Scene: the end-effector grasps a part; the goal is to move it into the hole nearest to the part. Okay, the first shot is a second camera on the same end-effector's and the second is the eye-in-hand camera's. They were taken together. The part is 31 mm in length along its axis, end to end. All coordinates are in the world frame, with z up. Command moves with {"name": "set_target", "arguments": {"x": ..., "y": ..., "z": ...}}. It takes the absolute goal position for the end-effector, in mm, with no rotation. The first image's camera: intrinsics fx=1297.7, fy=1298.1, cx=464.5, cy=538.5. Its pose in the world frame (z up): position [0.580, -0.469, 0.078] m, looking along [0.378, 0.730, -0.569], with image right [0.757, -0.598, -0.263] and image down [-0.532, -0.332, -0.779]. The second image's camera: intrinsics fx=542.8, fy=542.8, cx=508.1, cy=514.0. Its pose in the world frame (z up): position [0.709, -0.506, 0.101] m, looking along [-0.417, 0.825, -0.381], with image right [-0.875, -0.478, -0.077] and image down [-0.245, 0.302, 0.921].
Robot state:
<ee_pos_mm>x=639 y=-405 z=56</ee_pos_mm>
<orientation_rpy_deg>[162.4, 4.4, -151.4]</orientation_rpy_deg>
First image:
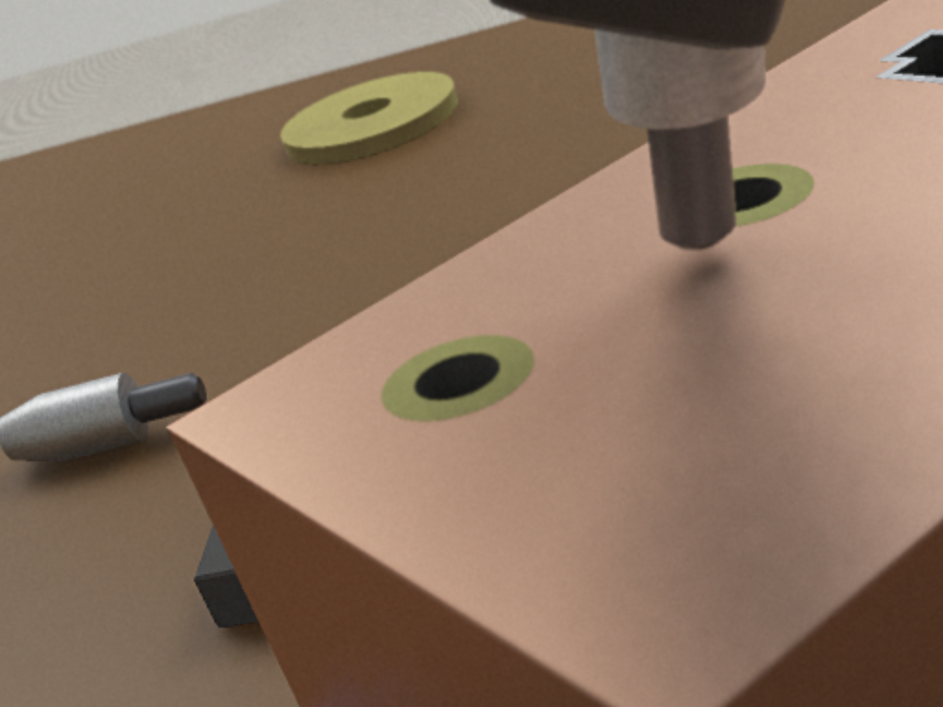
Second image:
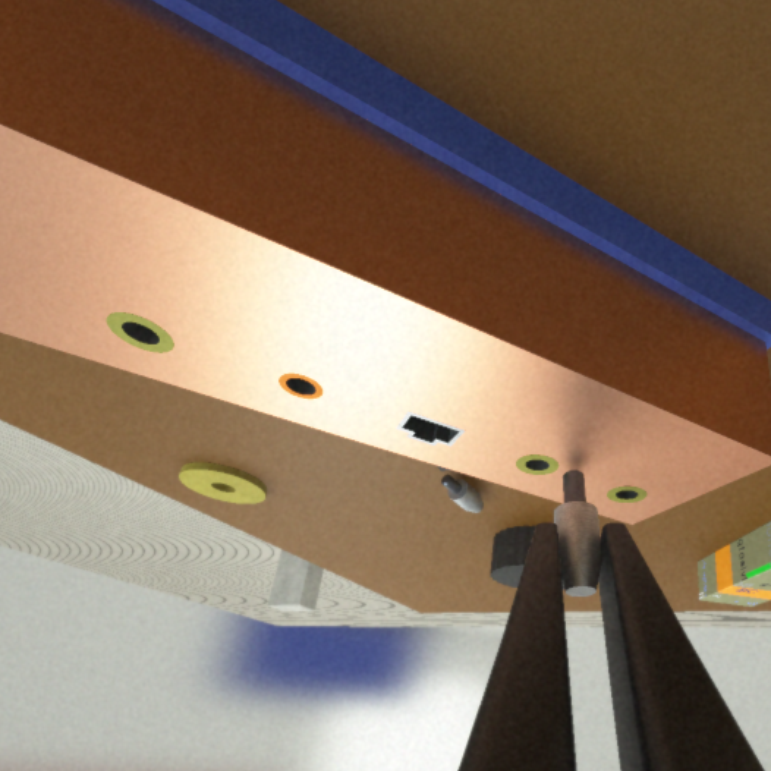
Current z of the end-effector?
56 mm
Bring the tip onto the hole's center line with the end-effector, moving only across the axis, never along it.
{"name": "set_target", "arguments": {"x": 647, "y": -401, "z": 56}}
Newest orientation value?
[162.4, 4.4, -151.4]
